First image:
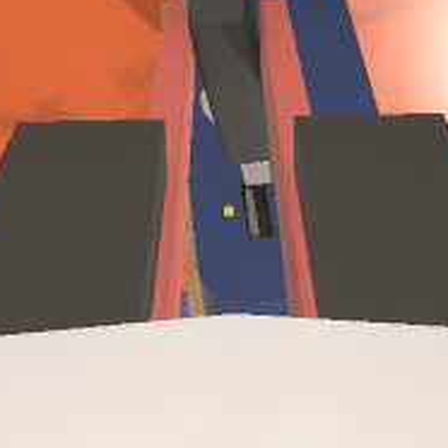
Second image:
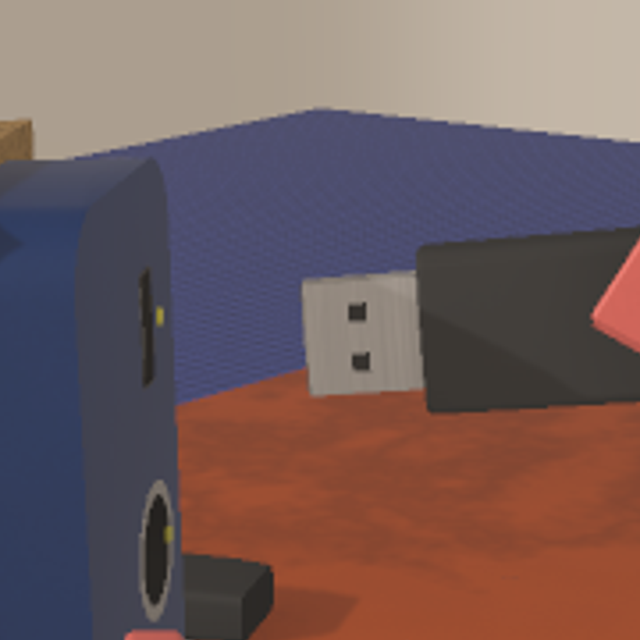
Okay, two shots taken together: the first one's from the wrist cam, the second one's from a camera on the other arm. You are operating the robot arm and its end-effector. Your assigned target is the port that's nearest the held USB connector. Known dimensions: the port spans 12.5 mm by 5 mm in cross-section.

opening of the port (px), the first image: (256, 208)
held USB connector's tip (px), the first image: (256, 153)
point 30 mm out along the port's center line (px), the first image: (250, 115)
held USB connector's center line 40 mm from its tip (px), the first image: (224, 20)
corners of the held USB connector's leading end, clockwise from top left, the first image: (243, 125), (267, 122), (271, 183), (245, 185)
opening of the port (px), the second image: (146, 328)
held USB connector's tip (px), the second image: (305, 337)
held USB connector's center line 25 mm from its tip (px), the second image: (551, 320)
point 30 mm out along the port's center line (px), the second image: (427, 332)
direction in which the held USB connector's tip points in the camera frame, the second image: [-0.96, 0.06, 0.27]
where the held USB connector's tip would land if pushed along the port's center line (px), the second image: (145, 335)
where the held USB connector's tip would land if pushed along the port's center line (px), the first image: (260, 205)

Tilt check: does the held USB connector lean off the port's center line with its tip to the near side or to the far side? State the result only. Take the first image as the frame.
far side

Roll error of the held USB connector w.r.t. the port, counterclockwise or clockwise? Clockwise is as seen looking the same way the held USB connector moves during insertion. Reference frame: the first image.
clockwise

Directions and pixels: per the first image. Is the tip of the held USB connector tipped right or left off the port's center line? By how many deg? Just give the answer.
right, 5°

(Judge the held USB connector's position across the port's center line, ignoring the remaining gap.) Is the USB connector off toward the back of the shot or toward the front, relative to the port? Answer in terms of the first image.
Toward the back

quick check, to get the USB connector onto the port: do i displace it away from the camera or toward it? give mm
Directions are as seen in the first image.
toward the camera, 1 mm

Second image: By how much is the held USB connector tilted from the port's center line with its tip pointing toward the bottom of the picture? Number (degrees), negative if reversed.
5

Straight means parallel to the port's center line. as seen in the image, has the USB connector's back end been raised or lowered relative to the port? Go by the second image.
it's been raised.
